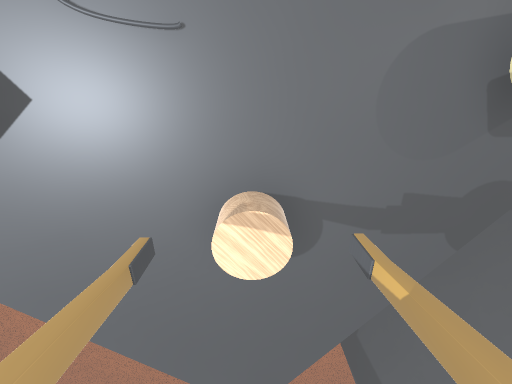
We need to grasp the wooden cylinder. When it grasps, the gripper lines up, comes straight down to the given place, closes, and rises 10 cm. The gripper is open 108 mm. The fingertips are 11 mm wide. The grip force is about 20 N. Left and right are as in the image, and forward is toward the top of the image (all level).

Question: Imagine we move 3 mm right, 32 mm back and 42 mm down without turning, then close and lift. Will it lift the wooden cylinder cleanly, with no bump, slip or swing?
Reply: No.
